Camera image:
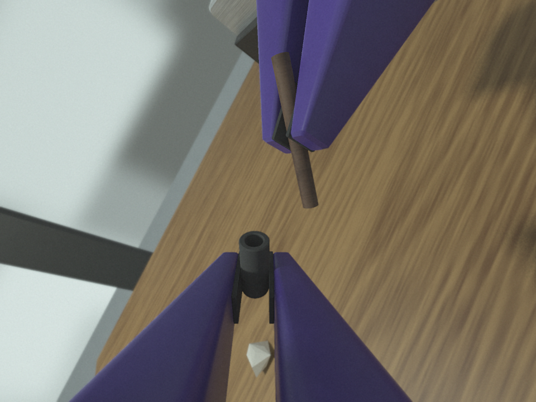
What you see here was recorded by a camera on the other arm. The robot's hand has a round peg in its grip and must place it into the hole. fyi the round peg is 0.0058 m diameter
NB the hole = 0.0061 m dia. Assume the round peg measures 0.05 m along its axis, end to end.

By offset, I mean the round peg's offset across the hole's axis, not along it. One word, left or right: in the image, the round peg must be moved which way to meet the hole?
left
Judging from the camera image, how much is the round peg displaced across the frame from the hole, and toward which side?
18.6 mm toward the right
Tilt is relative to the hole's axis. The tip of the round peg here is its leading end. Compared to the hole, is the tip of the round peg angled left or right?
Right.
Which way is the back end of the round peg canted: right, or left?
It's canted left.
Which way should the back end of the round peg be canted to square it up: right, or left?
It should be canted right.
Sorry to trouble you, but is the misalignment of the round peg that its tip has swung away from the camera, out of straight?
No
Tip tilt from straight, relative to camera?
15° toward the camera.
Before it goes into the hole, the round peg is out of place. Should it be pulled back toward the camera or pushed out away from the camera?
Pulled back
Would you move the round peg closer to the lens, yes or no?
Yes
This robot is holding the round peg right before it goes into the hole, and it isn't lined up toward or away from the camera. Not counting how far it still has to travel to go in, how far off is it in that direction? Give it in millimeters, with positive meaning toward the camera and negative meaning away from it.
-17.2 mm
